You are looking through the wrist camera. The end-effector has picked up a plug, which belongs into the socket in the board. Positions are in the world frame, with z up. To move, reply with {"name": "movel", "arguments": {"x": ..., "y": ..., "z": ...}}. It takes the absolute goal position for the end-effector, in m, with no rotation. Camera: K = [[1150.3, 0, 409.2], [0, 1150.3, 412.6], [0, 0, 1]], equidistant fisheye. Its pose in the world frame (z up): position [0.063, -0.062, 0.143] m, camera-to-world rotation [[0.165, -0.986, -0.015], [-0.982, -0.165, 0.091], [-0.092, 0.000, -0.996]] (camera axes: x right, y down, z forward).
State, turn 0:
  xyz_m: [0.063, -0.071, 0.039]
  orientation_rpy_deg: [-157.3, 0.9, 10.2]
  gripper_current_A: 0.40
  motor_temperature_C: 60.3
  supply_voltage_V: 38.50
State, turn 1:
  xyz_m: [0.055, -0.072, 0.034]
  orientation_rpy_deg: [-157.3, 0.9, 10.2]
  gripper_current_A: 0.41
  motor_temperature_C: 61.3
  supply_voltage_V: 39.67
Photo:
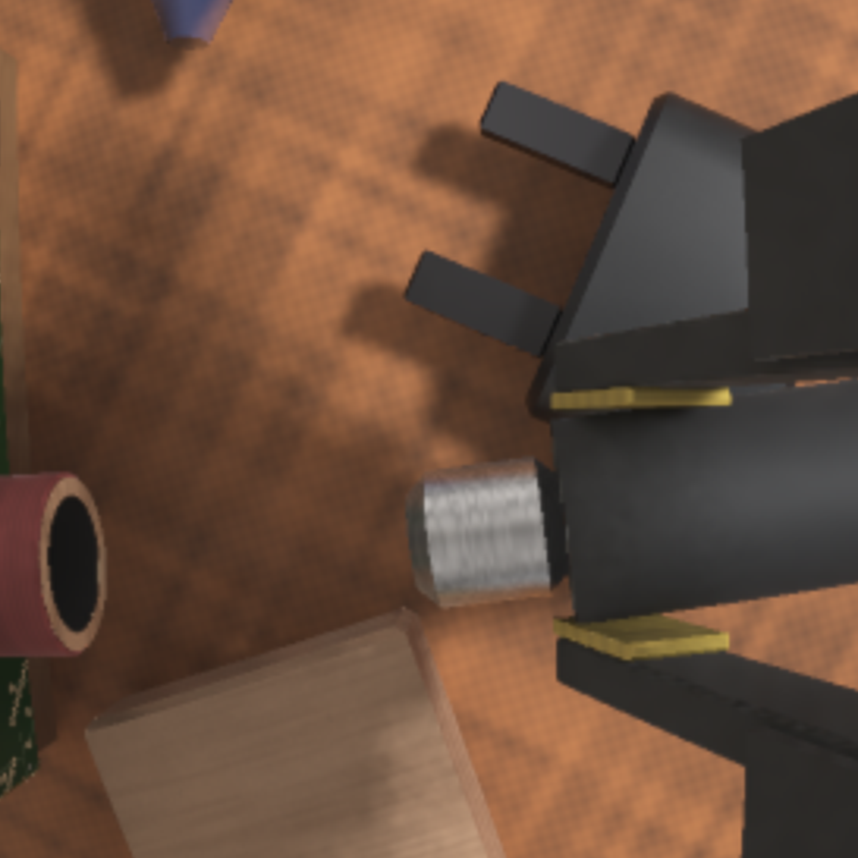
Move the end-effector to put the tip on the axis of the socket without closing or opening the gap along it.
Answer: {"name": "movel", "arguments": {"x": 0.055, "y": -0.072, "z": 0.037}}

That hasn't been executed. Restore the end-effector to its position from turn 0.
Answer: {"name": "movel", "arguments": {"x": 0.063, "y": -0.071, "z": 0.039}}
